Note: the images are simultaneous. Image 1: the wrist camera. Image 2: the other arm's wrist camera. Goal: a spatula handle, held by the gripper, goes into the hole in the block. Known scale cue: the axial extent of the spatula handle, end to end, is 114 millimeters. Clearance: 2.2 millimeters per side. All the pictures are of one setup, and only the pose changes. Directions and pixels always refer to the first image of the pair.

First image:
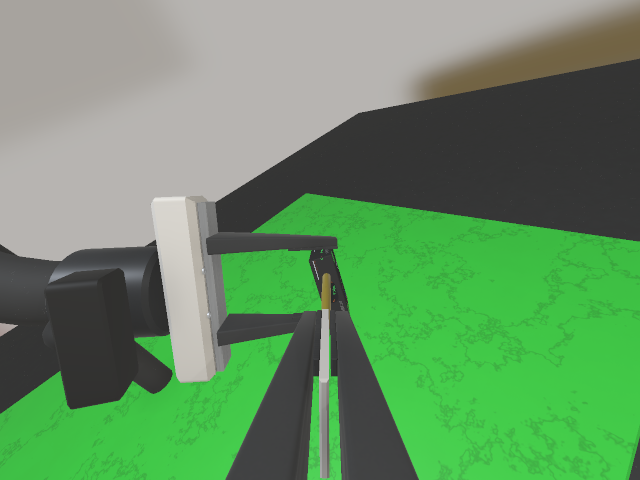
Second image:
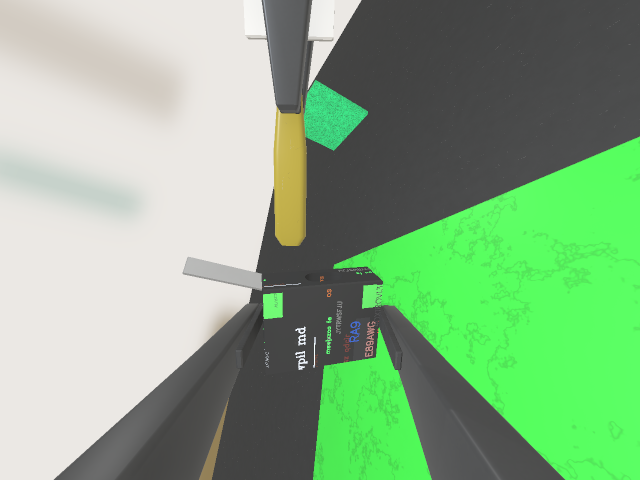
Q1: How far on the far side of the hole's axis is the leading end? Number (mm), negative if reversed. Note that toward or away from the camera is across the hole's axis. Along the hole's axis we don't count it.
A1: -14
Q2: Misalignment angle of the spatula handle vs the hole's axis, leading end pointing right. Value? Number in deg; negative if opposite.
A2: 0
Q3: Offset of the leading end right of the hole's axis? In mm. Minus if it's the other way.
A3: -3
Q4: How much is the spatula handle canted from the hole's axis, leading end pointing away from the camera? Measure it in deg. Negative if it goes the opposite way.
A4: 0
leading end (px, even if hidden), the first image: (326, 280)
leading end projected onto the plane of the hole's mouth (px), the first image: (326, 273)
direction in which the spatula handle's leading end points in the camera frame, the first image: [0.00, -0.20, 0.98]

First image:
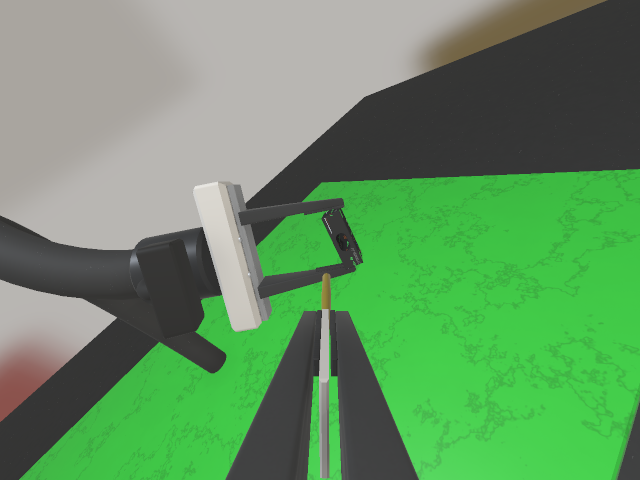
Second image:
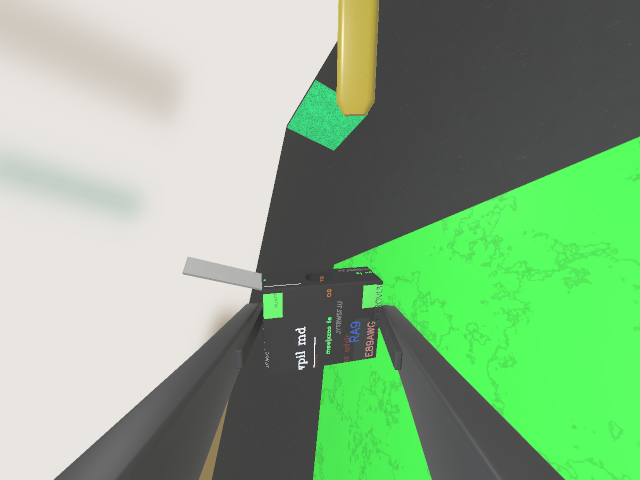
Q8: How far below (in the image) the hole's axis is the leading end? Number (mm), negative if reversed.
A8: +11
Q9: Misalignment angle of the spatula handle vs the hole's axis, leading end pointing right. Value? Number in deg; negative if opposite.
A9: -3
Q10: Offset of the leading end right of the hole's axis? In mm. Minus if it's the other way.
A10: -10
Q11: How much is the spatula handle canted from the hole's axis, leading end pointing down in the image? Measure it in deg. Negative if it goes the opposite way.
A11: +2
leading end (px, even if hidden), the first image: (326, 280)
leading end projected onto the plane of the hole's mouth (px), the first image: (331, 253)
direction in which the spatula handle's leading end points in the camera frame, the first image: [0.00, -0.20, 0.98]

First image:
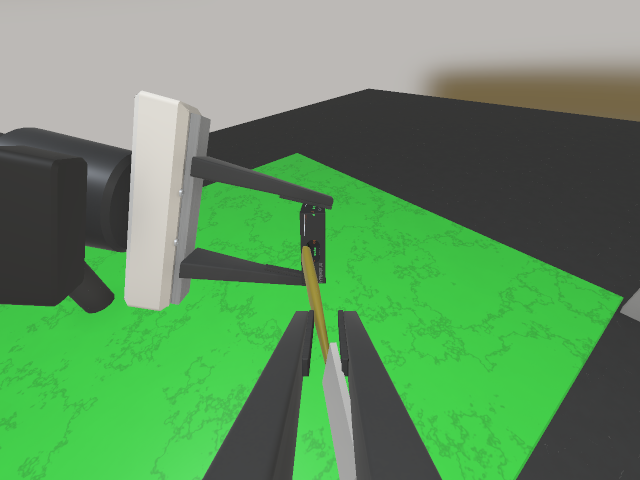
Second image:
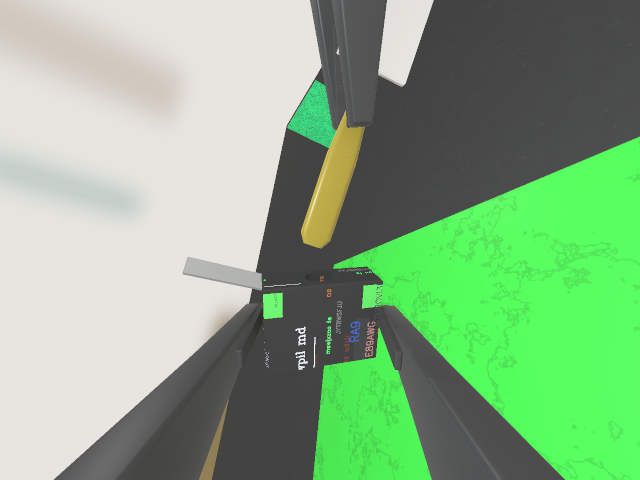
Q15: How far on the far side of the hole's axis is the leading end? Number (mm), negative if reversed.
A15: -6
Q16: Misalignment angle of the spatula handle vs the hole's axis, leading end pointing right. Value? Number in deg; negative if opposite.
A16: -11
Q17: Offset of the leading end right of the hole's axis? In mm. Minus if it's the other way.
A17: -6
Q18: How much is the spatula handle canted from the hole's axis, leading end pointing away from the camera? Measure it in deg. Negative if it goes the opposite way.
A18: -19
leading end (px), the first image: (304, 250)
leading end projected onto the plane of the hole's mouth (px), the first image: (305, 242)
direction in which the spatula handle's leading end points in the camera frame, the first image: [-0.19, -0.60, 0.78]

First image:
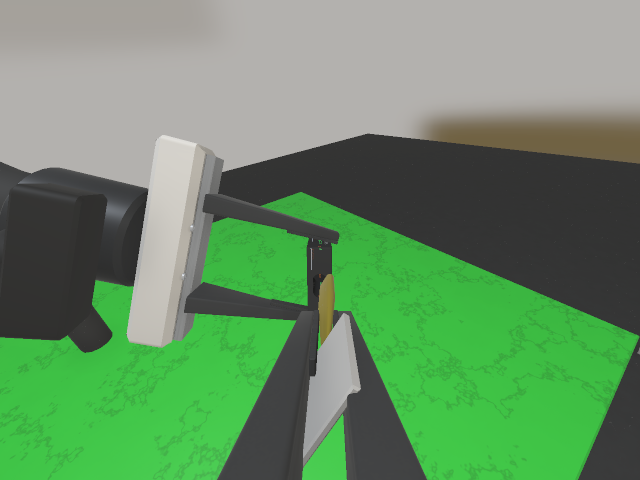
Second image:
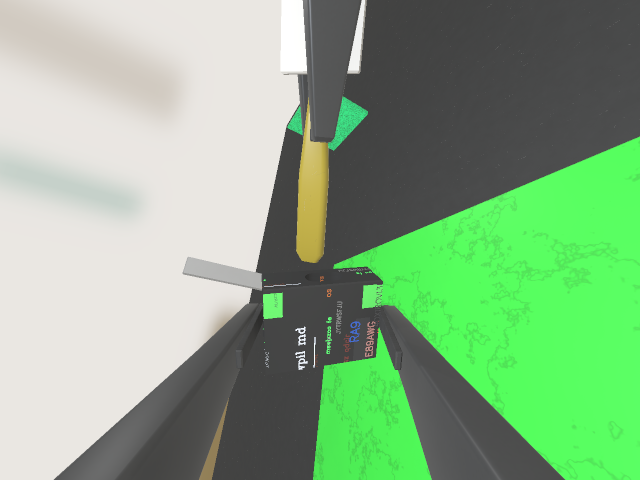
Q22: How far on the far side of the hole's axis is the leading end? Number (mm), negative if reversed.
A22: -6
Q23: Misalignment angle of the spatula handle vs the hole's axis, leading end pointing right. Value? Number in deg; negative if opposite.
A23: +2
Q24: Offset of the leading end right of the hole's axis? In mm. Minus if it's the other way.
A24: +5
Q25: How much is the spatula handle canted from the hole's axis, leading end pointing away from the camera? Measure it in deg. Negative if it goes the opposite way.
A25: -2
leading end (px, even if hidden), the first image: (326, 280)
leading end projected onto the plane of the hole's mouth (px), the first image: (326, 277)
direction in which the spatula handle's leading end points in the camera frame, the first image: [0.00, -0.20, 0.98]
